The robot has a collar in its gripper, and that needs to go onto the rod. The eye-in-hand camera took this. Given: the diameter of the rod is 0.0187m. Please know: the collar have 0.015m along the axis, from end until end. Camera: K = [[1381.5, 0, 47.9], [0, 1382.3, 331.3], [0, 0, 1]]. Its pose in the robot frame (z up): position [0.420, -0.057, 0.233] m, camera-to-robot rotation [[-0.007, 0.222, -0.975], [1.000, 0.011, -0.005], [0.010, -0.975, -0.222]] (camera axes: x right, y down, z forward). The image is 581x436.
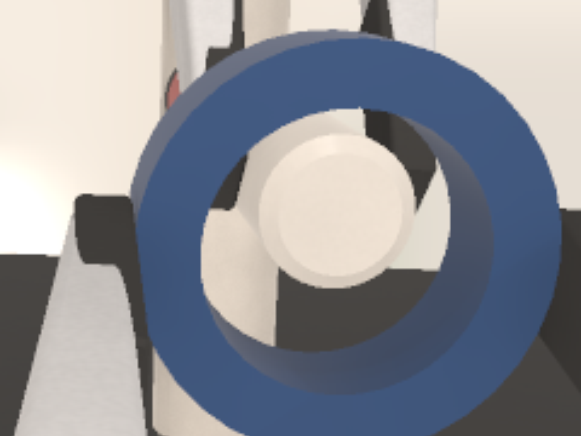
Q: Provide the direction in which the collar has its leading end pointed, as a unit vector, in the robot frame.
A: [-1.00, 0.00, 0.04]
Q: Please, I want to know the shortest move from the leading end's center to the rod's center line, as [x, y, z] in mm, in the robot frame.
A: [-0.1, 6.0, -2.2]
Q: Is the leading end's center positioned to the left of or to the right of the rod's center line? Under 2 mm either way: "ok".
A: Left
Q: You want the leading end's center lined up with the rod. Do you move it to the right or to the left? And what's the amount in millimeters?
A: Right, 6.0 mm
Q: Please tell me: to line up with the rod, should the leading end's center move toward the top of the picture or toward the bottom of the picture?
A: Down
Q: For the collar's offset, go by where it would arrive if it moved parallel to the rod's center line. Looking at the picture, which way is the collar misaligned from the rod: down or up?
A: Up
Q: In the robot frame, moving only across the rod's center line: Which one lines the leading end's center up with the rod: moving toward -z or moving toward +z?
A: -z
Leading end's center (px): [318, 225]
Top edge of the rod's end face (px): [343, 153]
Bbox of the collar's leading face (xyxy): [126, 30, 511, 407]
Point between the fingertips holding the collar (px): [332, 258]
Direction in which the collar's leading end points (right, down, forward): [0.01, -0.26, 0.96]
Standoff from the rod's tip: 18.0 mm
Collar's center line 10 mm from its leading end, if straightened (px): [336, 245]
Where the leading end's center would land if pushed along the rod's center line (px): [290, 196]
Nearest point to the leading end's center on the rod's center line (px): [373, 246]
